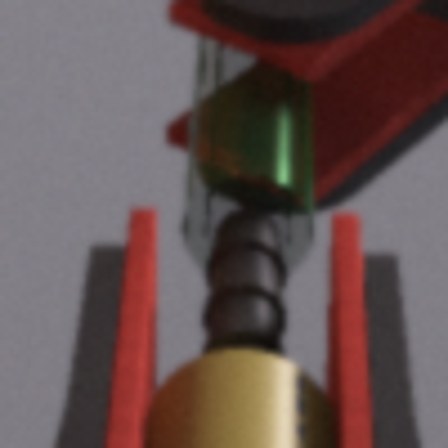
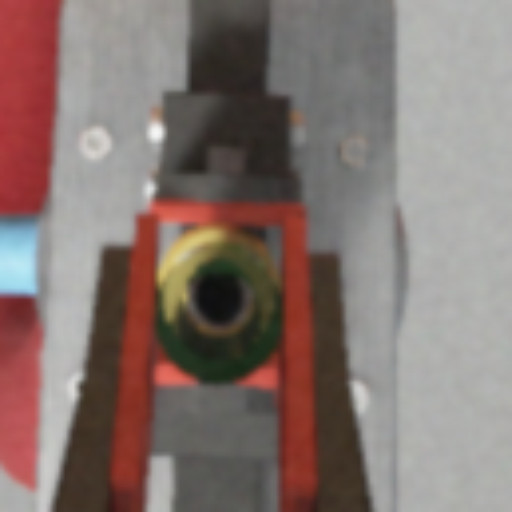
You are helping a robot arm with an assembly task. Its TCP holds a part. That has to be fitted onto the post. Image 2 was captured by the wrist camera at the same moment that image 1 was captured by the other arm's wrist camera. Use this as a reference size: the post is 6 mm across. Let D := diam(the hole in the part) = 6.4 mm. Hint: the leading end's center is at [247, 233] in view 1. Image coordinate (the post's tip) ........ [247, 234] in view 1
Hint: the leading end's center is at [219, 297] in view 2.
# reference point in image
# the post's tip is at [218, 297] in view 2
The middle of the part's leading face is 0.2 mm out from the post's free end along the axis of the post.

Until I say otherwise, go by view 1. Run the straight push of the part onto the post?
Yes. It's lined up and straight, so push it straight on.
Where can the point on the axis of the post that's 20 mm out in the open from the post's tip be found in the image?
[253, 86]
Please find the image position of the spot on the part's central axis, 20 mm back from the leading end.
[253, 85]
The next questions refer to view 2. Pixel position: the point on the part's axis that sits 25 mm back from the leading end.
[218, 313]
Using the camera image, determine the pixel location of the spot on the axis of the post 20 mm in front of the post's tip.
[219, 310]
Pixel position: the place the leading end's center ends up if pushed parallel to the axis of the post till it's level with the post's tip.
[219, 297]
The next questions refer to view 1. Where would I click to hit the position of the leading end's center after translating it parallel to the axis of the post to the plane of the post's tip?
[247, 234]
